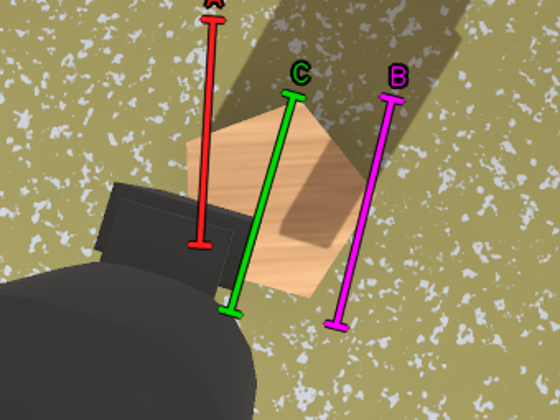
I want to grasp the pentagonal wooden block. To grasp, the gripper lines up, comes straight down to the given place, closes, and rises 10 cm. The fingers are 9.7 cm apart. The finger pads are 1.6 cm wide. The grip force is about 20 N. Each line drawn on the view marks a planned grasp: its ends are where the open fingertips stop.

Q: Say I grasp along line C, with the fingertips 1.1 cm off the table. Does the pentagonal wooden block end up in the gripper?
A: Yes.
